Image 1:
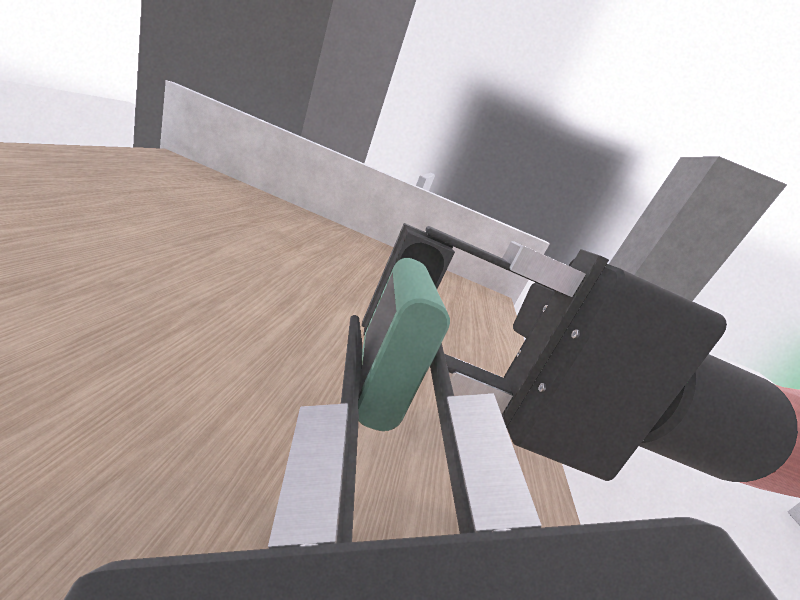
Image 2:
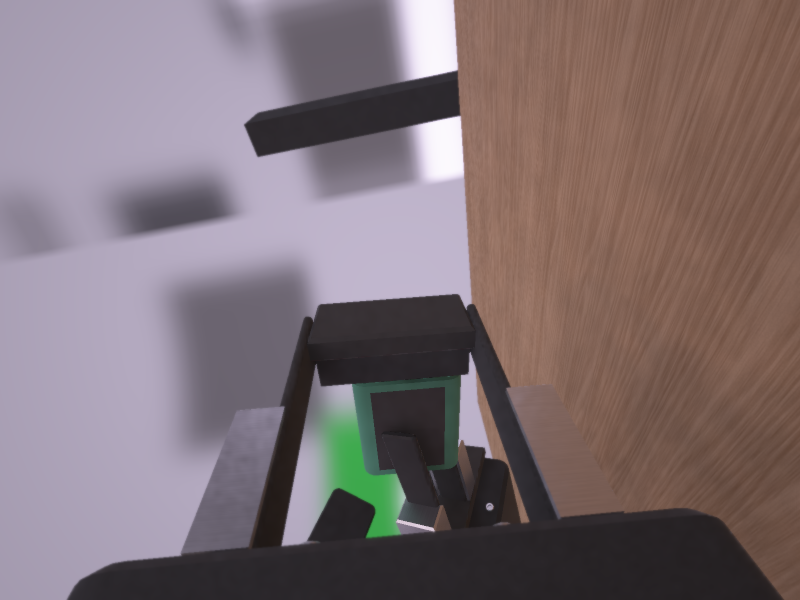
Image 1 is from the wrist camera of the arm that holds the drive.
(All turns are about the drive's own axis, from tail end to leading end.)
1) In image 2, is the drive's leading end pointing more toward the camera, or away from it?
toward

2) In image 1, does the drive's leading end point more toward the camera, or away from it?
away

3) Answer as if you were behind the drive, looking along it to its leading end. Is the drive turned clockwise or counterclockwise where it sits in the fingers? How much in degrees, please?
26° clockwise
